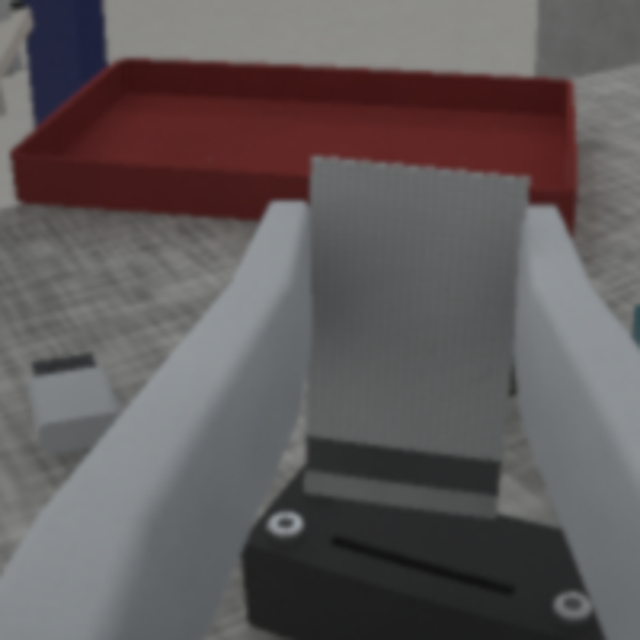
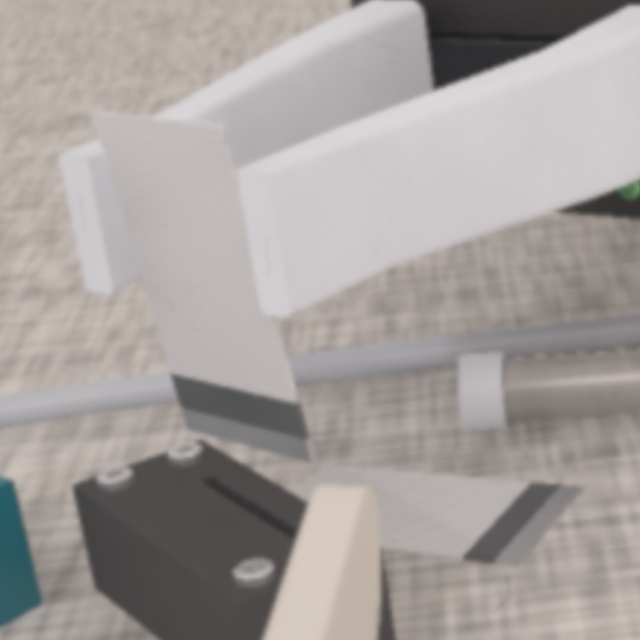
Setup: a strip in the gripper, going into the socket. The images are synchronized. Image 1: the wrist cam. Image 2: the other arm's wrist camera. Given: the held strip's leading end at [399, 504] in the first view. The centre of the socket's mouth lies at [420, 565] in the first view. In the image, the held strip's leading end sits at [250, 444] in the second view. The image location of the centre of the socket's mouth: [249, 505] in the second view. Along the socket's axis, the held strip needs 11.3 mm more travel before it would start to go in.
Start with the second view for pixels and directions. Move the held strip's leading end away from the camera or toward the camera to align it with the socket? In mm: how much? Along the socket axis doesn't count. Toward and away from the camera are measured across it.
Away, 3.1 mm
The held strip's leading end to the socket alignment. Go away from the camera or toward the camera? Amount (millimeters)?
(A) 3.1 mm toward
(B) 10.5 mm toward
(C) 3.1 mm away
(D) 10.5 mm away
C
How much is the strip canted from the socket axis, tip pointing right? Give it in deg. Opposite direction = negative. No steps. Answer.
5
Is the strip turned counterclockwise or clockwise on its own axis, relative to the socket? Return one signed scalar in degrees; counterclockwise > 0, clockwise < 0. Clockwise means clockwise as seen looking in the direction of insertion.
13
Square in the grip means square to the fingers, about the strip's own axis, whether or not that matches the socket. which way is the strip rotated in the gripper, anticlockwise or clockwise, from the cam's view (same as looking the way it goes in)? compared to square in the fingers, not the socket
clockwise
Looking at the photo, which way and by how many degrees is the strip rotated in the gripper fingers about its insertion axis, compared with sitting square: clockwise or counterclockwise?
clockwise, 9°
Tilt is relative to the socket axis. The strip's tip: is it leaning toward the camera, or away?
away
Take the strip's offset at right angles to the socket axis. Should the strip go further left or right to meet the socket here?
left
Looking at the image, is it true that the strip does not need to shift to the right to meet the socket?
Yes
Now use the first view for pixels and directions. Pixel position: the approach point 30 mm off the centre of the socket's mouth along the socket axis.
[424, 406]
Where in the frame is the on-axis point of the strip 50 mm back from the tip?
[418, 184]
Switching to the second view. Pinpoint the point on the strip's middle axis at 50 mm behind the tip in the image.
[159, 133]
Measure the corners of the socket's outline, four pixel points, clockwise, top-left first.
[200, 479], [211, 475], [303, 532], [291, 537]
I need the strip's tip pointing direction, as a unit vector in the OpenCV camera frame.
[0.16, 0.88, 0.45]
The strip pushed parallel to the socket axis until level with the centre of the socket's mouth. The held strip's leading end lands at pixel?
[261, 511]
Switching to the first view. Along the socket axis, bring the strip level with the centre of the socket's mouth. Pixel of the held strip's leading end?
[399, 560]
